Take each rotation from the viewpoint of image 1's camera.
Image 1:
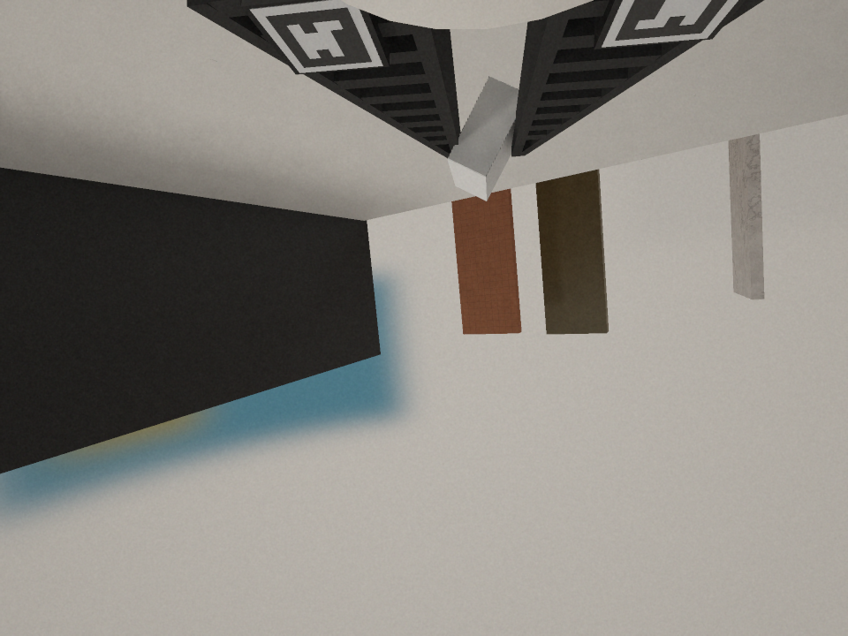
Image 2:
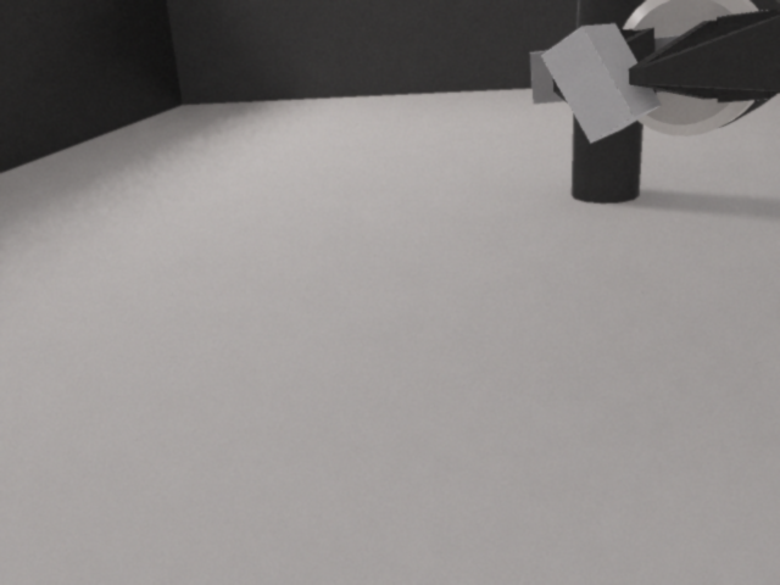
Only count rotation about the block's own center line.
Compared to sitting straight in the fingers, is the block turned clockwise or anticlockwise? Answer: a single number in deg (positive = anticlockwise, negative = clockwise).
-27.3
